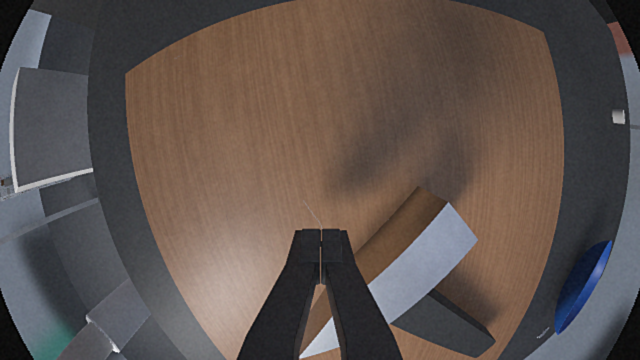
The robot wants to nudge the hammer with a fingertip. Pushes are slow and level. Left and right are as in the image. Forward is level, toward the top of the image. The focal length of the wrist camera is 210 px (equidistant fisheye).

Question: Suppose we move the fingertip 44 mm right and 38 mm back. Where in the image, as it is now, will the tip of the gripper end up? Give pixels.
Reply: [402, 298]

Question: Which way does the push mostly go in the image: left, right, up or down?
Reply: right

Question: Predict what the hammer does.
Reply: It slides along with almost no turn.

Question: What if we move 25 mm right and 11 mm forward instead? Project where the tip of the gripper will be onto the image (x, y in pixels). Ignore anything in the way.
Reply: [380, 217]

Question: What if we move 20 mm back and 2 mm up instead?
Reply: [320, 279]
